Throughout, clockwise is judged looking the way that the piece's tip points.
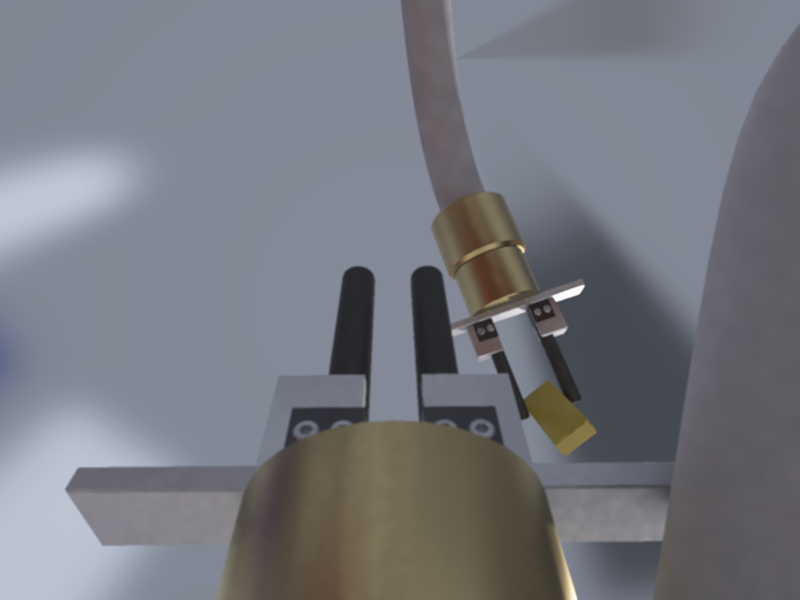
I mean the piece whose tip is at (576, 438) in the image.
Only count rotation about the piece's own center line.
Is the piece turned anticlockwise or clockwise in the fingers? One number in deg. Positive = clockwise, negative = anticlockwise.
22
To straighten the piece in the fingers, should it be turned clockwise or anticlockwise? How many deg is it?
22° anticlockwise
